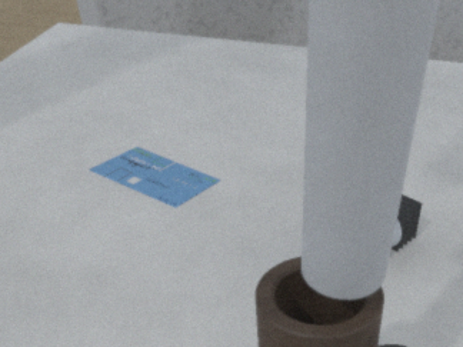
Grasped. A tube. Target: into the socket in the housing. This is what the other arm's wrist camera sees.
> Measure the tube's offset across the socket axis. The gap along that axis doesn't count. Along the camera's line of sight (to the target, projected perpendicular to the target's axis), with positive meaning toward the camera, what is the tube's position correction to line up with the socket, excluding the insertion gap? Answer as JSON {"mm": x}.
{"mm": 1.2}
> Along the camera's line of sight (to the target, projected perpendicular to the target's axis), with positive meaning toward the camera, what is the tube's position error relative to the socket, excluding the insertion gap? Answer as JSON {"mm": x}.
{"mm": -1.2}
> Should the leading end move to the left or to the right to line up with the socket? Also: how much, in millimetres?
left, 4.7 mm
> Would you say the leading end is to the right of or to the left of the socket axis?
right
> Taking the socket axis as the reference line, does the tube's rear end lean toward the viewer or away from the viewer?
toward
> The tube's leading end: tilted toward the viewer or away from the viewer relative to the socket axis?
away
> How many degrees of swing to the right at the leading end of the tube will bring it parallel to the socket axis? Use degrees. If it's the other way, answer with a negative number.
1
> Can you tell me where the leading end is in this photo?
[343, 268]
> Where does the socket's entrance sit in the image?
[320, 292]
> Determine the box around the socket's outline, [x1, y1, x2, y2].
[274, 264, 365, 322]
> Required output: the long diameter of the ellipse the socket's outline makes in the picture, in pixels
91 px
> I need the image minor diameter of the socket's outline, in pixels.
58 px
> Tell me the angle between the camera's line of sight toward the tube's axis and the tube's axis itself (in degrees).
46 degrees
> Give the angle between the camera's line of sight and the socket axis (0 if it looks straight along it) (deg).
51 degrees
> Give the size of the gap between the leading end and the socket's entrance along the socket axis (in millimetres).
5.9 mm
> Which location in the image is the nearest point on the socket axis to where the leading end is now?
[321, 270]
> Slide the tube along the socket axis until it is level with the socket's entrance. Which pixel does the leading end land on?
[342, 290]
